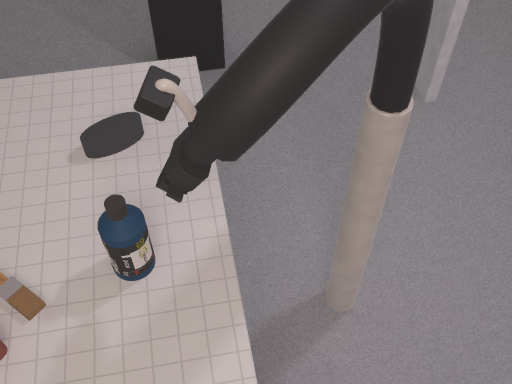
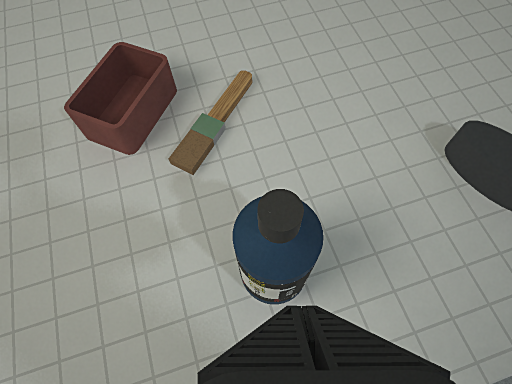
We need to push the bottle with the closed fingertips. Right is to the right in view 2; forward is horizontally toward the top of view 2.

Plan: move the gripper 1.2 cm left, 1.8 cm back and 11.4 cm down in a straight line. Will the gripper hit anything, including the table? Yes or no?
No
